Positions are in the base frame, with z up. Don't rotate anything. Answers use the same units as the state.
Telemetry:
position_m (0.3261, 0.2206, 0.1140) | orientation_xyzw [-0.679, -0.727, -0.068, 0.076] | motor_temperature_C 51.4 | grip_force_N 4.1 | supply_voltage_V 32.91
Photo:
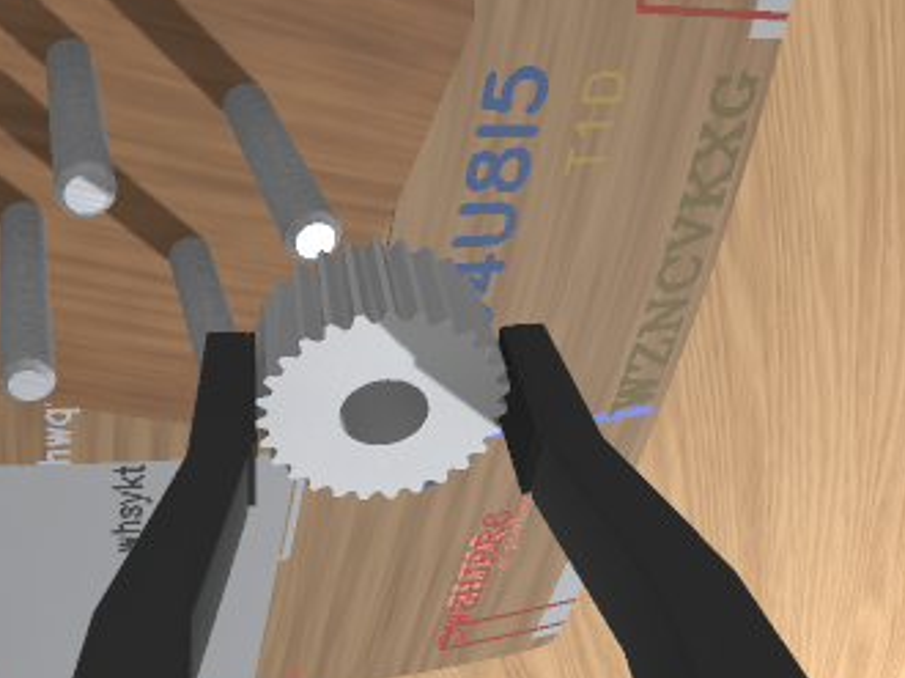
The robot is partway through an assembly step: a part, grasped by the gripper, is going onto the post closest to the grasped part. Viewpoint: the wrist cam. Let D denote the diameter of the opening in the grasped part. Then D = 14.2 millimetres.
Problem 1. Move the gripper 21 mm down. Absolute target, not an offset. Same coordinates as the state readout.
(0.3261, 0.2206, 0.0930)
